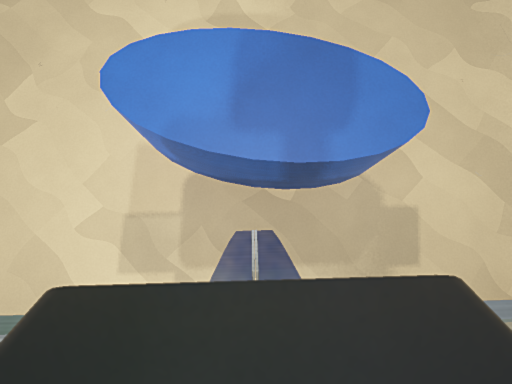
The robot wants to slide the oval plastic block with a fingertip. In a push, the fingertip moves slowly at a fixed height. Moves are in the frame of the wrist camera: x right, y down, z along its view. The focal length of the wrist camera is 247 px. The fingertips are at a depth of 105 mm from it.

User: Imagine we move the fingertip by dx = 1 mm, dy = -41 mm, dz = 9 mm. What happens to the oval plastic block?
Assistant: It slides along with almost no turn.
